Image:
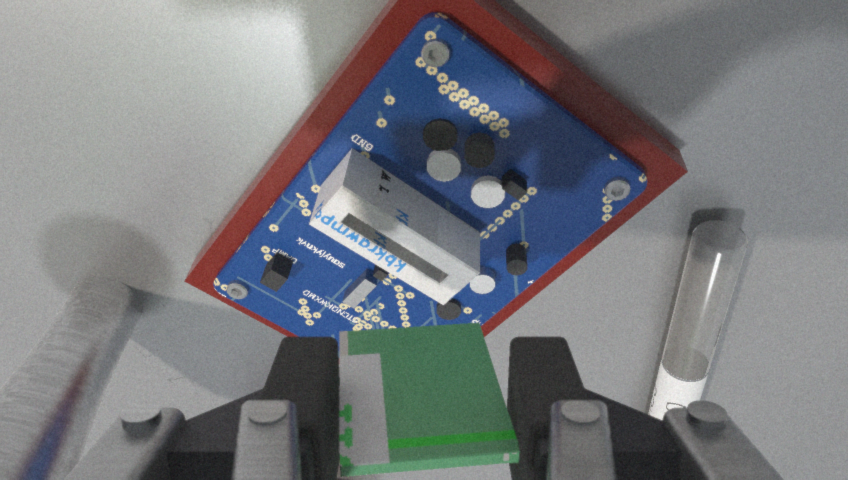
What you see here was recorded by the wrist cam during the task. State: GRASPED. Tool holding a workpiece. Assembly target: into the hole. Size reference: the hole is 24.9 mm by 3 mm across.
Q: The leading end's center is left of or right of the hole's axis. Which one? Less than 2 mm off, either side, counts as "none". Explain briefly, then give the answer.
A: Leading end at (409,331), hole at (395,250)
Gap along the axis ≈ 25.4 mm
Pushed straight in, it lands at (419,239)
Its miss has a component of 22.4 px right
Scale that way ≈ 4.99 px/mm
Offset = 22.4 / 4.99 = 4.5 mm
Answer: Right
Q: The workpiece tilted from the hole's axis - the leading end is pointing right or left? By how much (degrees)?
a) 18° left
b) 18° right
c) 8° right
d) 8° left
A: d
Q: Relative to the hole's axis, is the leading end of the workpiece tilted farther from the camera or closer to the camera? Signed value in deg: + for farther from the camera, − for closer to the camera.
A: 14
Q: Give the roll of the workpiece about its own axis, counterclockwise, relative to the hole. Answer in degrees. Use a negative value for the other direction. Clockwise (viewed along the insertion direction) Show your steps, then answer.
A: Across its leading end, its midline runs from (339,336) to (479,327)
Matched to the hole, that would run from (352,298) to (464,362)
So it's rolled about 37° counterclockwise
Answer: 37
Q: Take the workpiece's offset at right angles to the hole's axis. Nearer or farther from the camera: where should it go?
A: farther
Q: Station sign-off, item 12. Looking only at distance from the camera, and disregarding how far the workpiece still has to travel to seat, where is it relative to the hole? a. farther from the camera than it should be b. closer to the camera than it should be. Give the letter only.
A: b
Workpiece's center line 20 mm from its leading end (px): (421,406)
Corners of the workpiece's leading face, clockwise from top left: (339,330), (479,321), (478,332), (340,341)
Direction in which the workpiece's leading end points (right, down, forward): [-0.11, -0.44, 0.89]
